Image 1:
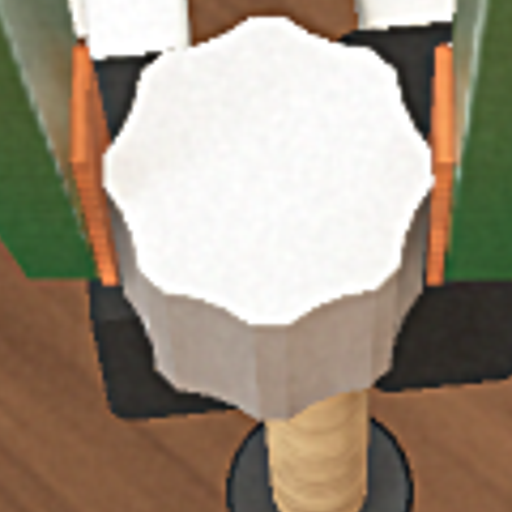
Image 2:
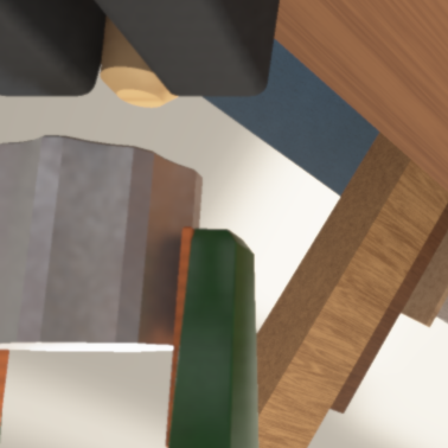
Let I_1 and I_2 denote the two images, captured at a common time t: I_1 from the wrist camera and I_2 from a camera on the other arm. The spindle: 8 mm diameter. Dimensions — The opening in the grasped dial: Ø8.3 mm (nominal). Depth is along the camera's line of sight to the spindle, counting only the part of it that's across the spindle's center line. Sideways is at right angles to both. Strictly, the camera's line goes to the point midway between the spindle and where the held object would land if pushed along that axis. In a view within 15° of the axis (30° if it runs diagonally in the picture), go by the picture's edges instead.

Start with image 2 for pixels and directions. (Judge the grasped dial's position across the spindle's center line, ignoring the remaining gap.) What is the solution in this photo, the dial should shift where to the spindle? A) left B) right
B

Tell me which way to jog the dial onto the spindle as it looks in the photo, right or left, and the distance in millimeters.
Right, 2.3 millimeters

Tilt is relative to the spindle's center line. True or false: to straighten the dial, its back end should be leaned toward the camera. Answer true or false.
false

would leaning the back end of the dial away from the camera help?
yes

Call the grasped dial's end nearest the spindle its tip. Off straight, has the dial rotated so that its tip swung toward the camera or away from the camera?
Away from the camera
